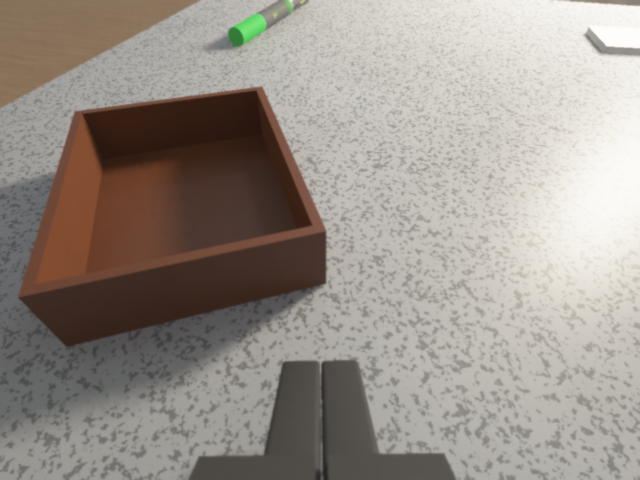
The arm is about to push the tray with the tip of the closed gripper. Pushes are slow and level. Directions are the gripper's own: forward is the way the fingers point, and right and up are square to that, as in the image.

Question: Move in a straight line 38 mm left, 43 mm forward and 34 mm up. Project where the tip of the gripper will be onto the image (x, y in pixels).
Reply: [225, 243]

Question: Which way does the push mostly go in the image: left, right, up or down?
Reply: up

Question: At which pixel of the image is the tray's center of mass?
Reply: [188, 196]

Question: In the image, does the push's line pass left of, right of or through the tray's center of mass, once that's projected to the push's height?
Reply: Through it

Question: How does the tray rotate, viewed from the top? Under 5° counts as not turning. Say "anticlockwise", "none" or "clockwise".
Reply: none

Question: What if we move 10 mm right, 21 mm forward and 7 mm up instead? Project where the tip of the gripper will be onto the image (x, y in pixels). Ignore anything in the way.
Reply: [348, 326]

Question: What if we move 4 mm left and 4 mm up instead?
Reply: [306, 359]

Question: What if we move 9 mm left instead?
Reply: [289, 374]

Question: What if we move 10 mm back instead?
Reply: [320, 391]
